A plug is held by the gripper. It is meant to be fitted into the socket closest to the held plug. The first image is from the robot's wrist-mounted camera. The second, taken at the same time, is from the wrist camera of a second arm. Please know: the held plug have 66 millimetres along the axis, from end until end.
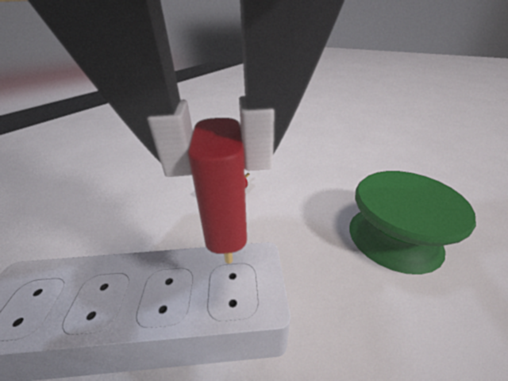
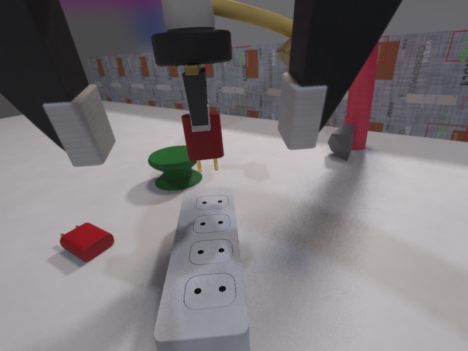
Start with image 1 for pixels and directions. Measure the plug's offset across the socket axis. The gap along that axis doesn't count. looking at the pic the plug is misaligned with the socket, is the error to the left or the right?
to the right
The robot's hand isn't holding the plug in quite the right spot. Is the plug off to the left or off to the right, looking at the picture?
It's off to the right.
